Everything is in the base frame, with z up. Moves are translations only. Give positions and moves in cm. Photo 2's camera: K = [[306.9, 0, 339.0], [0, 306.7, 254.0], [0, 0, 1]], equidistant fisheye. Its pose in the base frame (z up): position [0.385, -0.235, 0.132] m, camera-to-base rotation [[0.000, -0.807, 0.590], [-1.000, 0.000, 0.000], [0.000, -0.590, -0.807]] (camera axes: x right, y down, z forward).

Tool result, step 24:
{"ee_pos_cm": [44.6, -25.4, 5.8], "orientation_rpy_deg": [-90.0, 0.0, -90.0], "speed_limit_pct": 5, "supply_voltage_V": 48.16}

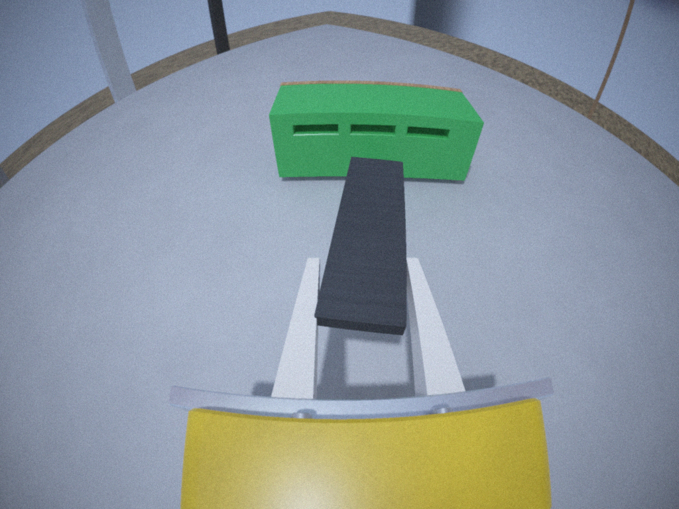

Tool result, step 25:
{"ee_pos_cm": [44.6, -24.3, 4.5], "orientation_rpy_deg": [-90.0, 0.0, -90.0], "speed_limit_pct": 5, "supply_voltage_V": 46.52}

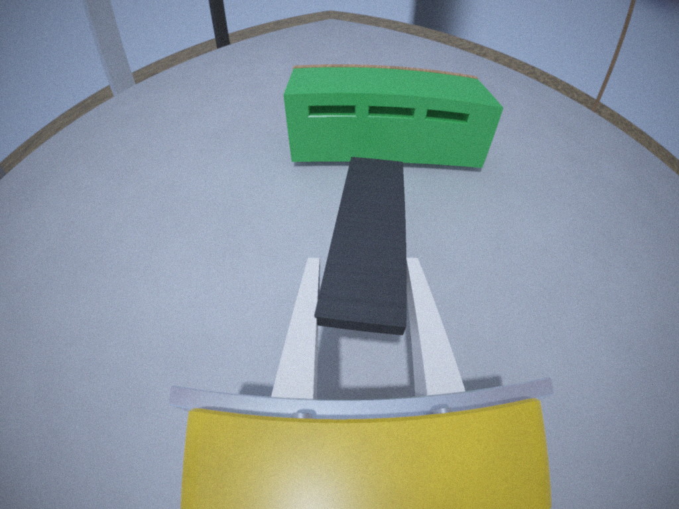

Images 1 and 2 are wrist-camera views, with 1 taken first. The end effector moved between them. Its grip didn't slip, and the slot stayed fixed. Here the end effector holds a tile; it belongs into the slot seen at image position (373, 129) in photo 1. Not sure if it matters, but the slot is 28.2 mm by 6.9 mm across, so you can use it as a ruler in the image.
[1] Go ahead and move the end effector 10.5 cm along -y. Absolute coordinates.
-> [44.6, -34.8, 4.5]
